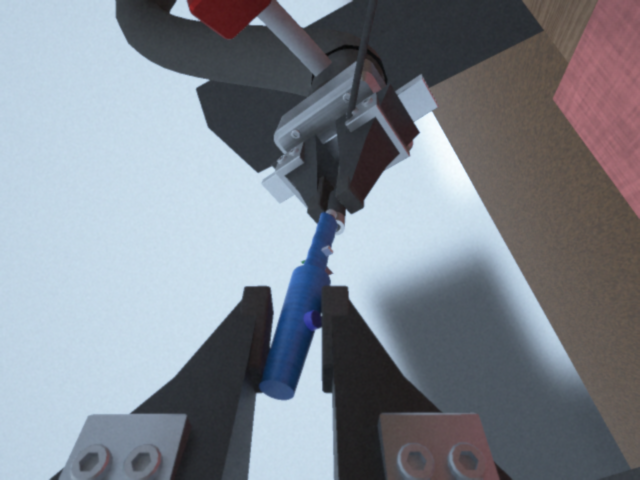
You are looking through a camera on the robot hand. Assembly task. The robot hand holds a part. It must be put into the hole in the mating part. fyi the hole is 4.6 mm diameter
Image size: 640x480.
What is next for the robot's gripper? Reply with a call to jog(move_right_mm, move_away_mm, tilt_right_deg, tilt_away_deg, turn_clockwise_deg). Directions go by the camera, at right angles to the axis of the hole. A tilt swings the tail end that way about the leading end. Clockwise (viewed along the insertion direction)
jog(1.9, 13.1, 6, 0, 0)
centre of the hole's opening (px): (334, 227)
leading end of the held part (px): (331, 213)
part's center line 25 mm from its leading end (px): (317, 259)
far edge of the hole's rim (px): (334, 232)
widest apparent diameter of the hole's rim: 11 px
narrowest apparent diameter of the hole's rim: 9 px
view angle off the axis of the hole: 38 degrees
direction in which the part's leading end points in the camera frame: [0.20, -0.62, 0.76]
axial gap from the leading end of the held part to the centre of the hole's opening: 9 mm
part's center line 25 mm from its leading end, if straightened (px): (325, 260)
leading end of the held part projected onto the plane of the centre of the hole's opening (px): (333, 200)
